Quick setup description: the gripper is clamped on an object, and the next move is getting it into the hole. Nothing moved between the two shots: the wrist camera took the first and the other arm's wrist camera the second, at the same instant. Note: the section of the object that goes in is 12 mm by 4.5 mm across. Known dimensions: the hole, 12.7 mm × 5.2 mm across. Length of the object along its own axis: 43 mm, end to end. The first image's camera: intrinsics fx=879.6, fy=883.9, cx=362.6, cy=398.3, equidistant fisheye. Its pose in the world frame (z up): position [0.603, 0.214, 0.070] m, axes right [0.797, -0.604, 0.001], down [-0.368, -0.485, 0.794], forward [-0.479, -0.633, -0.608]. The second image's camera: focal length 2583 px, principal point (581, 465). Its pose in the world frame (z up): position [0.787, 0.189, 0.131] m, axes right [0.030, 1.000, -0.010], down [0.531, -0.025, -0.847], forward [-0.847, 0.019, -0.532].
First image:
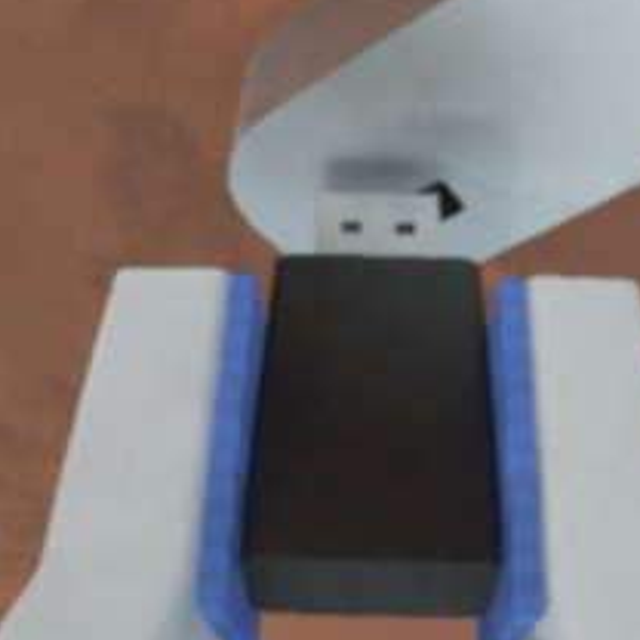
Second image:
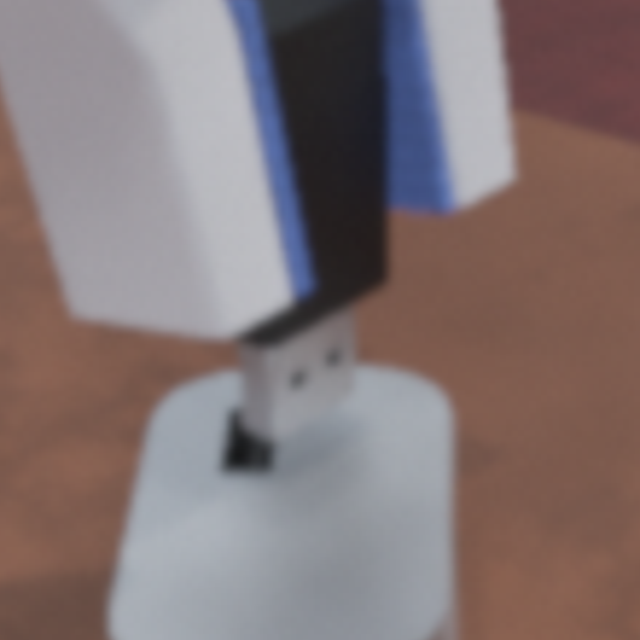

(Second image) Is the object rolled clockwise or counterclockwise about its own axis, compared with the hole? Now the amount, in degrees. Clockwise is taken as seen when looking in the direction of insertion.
clockwise, 37°
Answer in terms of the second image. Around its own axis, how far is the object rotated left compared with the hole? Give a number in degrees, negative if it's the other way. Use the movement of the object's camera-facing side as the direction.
37
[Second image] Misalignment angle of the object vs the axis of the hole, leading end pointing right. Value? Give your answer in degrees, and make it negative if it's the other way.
-2
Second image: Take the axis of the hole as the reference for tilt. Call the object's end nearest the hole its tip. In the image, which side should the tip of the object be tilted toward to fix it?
Right
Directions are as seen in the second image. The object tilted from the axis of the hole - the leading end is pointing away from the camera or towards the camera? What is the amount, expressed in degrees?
0°
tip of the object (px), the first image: (379, 209)
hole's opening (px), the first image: (406, 220)
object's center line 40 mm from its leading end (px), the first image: (370, 554)
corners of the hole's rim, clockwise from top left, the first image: (346, 232), (441, 178), (468, 208), (374, 259)
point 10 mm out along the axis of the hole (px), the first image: (409, 285)
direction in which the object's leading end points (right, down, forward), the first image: [0.03, -0.78, 0.63]
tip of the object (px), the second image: (299, 412)
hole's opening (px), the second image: (250, 439)
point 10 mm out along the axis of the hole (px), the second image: (242, 351)
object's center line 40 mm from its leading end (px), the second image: (287, 30)
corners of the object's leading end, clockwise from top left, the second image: (241, 429), (322, 381), (356, 395), (276, 444)
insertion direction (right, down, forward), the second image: [0.01, 0.85, 0.53]
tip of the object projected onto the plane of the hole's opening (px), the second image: (302, 437)
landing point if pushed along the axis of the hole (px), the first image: (378, 191)
